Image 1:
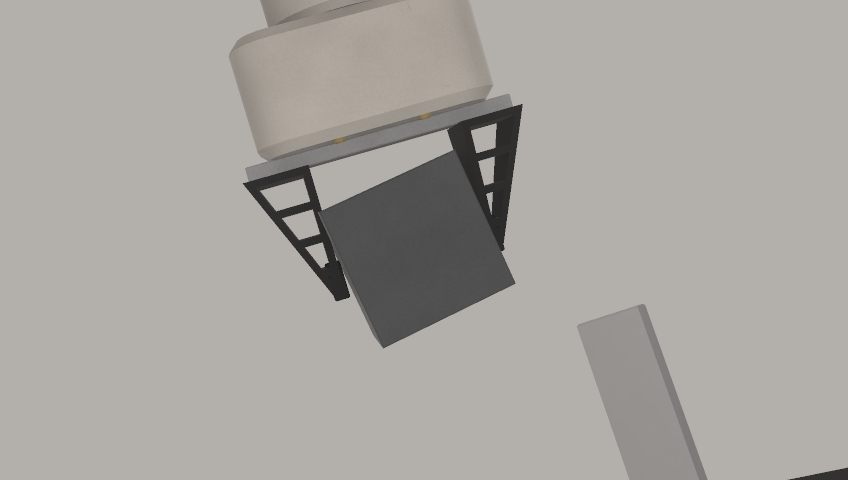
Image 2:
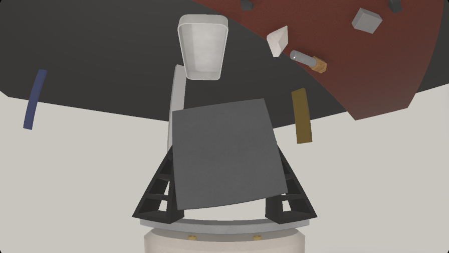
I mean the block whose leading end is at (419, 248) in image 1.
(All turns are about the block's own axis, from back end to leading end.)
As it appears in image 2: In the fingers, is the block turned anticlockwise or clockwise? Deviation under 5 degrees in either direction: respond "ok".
anticlockwise
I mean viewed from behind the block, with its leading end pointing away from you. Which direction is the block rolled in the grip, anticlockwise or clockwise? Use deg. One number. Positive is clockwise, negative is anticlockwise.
+9
